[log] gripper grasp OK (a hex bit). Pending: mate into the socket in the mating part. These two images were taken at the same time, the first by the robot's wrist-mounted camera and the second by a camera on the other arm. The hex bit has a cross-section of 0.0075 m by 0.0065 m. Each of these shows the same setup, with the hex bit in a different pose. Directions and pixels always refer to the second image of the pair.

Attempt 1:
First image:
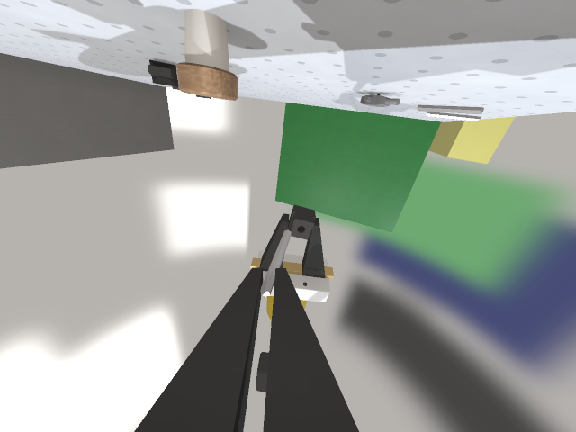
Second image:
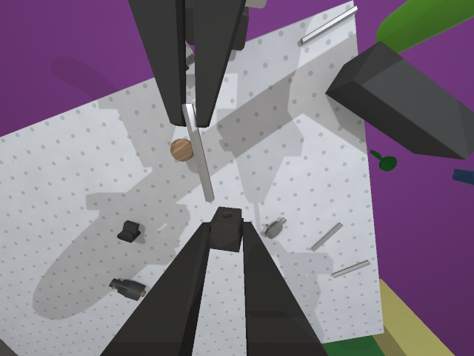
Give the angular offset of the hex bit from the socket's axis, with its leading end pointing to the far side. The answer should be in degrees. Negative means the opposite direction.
-3
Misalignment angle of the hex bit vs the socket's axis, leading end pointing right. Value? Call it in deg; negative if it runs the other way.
9
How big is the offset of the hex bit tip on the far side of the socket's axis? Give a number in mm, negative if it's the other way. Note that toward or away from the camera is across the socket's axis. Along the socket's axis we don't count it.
4.2
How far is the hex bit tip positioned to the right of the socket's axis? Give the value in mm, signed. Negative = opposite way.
-12.6
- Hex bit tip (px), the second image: x=210, y=200

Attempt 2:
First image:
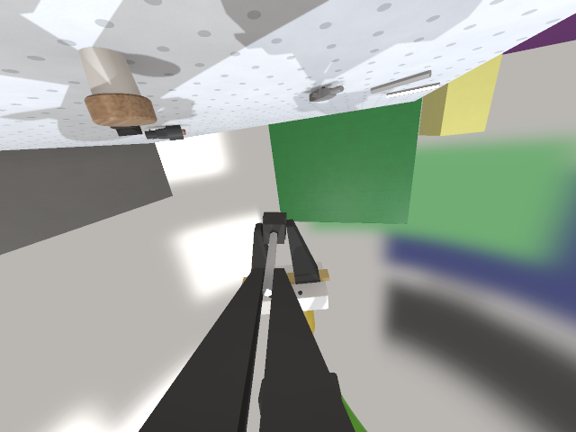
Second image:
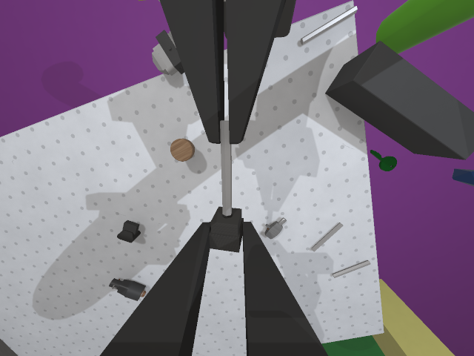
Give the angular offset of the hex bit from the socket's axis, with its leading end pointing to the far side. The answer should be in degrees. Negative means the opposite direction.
0
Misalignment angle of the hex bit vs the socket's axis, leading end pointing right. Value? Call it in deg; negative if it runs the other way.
0
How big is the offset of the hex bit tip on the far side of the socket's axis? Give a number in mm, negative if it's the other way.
0.0
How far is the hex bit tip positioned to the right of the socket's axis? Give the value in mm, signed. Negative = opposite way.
0.0
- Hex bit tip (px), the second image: x=227, y=213

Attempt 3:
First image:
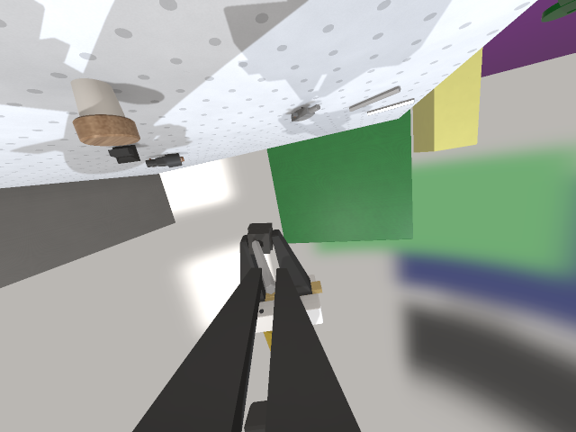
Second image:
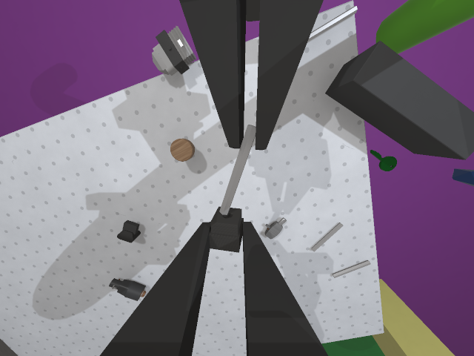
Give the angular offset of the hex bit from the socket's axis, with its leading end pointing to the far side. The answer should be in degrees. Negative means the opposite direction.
3
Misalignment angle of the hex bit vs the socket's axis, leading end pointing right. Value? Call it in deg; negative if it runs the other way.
-17
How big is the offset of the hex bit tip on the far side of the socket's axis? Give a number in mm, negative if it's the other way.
1.8
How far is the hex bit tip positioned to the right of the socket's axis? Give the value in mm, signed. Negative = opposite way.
-2.8
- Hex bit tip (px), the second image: x=223, y=212

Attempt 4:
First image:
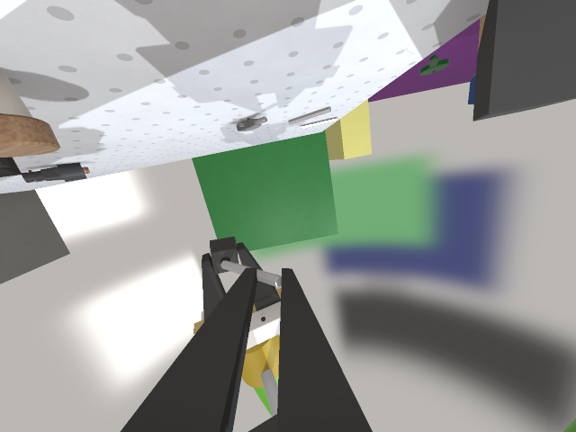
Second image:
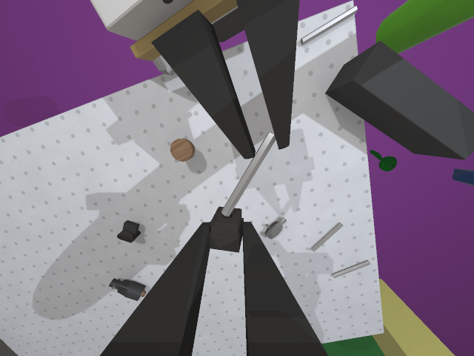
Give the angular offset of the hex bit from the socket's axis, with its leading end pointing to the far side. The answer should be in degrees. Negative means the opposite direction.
-5
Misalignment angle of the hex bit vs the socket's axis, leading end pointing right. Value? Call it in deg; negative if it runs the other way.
-30
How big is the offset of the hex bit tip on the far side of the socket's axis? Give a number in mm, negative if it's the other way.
-1.3
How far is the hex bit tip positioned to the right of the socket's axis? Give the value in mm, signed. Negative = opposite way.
-1.8
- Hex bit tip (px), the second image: x=225, y=213

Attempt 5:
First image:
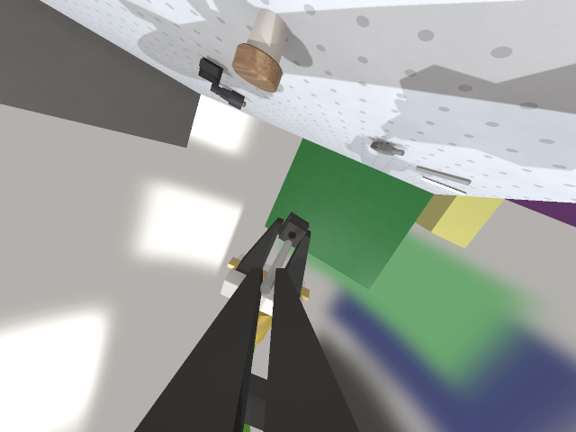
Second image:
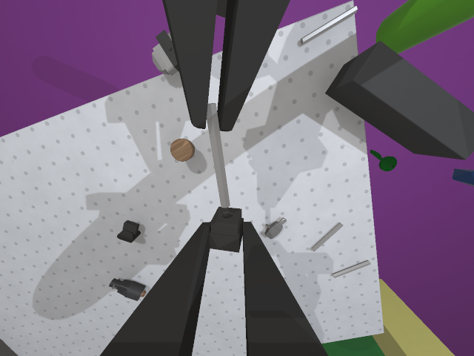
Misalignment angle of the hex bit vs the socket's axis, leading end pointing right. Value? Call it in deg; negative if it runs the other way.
6
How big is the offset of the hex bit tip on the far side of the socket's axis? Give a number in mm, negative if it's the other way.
-4.0
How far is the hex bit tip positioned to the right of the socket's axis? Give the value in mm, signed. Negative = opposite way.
-1.2
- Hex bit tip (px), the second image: x=225, y=205

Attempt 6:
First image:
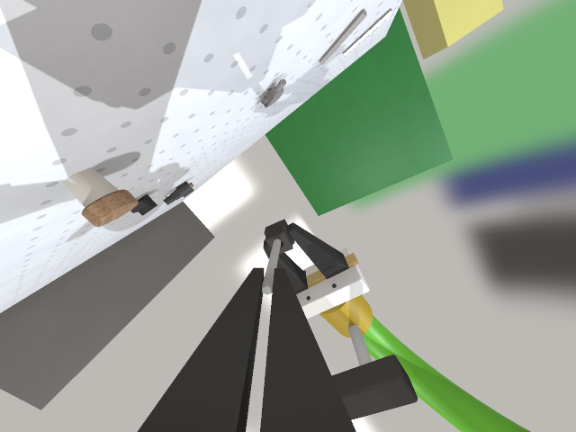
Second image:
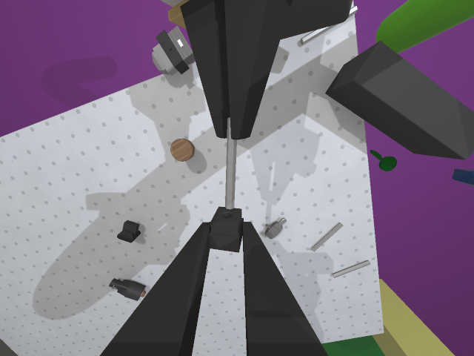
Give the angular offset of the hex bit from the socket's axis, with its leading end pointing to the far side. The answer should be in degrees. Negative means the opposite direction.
-8
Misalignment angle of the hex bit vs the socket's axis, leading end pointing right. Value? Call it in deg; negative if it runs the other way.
-2
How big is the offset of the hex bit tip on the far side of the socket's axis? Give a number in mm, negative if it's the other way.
4.8
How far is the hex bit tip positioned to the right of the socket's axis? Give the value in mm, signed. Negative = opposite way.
1.9
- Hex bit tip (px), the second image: x=229, y=207
